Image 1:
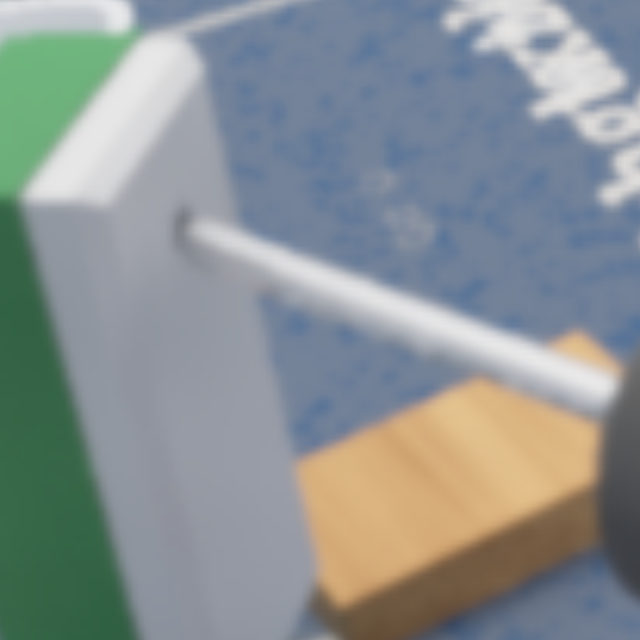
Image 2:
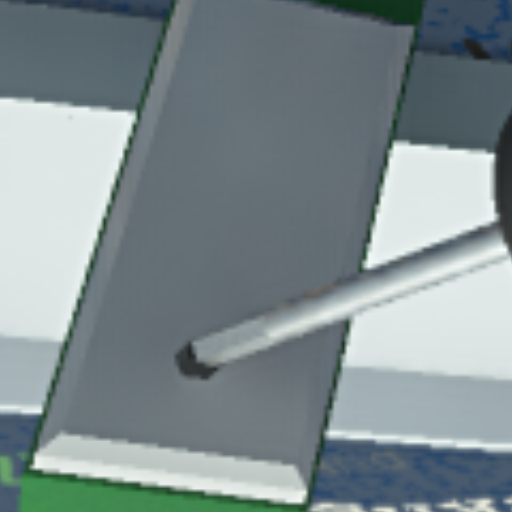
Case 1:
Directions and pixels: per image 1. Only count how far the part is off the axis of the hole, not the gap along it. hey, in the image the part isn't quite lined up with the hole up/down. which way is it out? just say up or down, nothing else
down
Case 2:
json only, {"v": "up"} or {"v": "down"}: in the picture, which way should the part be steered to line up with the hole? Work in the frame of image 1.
{"v": "up"}
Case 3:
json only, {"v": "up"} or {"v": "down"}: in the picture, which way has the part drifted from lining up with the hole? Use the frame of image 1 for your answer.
{"v": "down"}
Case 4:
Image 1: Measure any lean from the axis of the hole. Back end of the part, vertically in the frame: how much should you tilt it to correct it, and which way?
15°, up
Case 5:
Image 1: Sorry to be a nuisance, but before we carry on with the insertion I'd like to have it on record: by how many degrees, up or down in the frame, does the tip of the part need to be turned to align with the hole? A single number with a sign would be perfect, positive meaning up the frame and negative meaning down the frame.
-15°
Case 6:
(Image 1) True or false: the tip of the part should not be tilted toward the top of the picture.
True
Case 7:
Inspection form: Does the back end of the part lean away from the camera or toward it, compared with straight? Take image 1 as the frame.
The back end leans 26° toward the camera.
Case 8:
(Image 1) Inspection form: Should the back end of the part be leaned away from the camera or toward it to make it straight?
The back end should be leaned 26° away from the camera.
